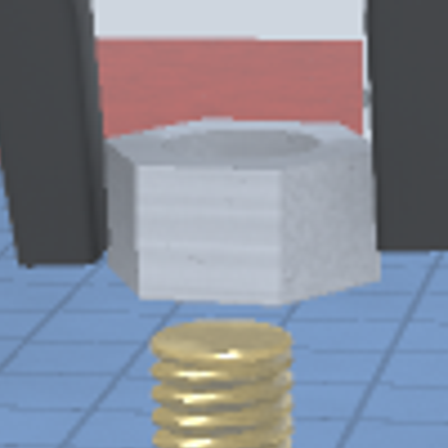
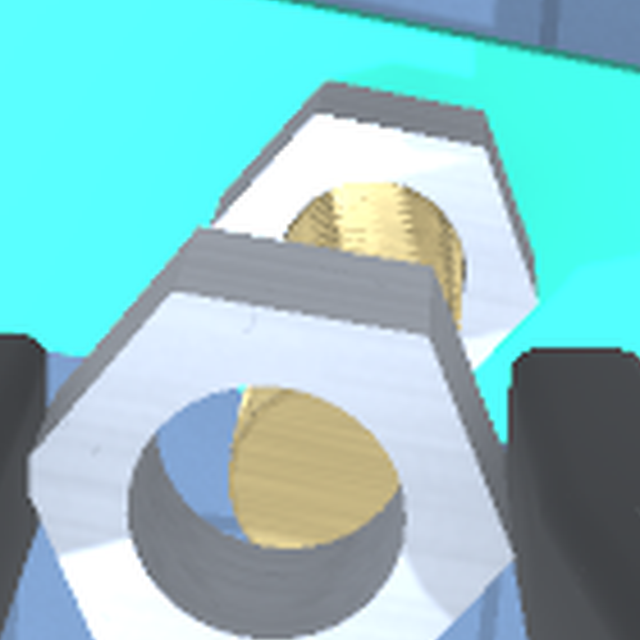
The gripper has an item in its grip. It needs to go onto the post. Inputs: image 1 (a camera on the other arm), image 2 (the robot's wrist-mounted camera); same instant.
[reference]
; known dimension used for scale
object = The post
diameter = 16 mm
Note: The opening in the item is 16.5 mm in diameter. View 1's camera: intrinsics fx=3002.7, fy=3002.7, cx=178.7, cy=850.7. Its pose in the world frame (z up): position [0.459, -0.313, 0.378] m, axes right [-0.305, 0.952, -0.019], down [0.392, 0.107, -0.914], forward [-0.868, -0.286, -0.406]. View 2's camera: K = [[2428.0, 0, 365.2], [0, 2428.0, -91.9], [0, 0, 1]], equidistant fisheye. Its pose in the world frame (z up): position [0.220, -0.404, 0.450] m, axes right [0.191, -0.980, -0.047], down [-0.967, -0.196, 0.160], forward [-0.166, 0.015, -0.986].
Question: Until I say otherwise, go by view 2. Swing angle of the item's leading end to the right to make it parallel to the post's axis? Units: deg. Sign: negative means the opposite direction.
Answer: 0
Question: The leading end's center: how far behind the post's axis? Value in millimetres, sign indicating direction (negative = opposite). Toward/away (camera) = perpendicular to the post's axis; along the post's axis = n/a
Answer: -7
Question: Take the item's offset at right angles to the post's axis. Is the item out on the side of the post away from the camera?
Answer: No
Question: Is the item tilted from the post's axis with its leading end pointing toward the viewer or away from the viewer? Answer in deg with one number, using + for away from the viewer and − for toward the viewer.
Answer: 0
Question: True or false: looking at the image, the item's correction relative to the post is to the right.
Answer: True
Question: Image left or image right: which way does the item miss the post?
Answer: Image left
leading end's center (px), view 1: [242, 275]
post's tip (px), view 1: [221, 336]
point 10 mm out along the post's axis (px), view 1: [220, 243]
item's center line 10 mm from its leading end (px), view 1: [241, 178]
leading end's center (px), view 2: [284, 431]
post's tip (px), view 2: [339, 486]
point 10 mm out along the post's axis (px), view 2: [330, 546]
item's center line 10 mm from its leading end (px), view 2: [271, 492]
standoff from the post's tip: 8 mm
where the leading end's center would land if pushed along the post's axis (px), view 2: [293, 386]
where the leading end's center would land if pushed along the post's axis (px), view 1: [243, 353]
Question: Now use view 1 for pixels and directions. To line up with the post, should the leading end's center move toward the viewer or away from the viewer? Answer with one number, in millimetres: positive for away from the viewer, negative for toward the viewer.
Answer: 8
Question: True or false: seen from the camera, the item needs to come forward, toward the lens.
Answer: False
